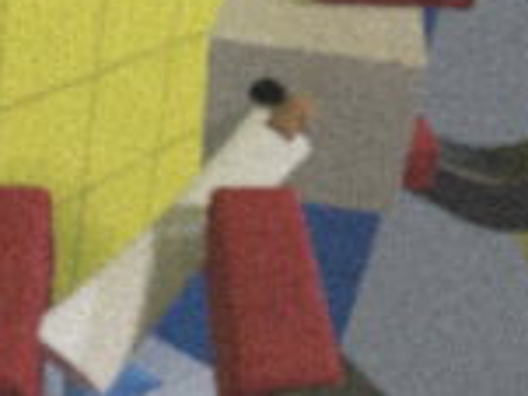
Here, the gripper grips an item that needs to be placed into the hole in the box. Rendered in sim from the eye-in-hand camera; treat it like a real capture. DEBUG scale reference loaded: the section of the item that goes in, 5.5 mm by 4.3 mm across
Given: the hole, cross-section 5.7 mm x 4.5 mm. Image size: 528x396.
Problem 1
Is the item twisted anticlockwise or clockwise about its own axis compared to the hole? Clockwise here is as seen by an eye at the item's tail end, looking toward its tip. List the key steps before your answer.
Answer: Across its tip, its midline runs from (284, 98) to (314, 119)
Matched to the hole, that would run from (283, 103) to (316, 114)
So it's rolled about 20° clockwise
Answer: Clockwise
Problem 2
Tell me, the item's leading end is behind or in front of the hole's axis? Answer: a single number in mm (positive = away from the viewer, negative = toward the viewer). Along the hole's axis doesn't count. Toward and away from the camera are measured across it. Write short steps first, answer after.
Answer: Tip at (299, 109), hole at (267, 95)
Gap along the axis ≈ 0.9 mm
Pushed straight in, it lands at (300, 105)
Its miss has a component of 3.6 px away from the viewer
Scale that way ≈ 5.8 px/mm
Offset = 3.6 / 5.8 = 0.6 mm
Answer: 0.6
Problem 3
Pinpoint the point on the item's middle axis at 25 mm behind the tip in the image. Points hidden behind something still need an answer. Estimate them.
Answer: (218, 199)
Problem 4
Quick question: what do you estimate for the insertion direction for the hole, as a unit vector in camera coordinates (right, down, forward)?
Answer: [0.26, -0.45, 0.85]
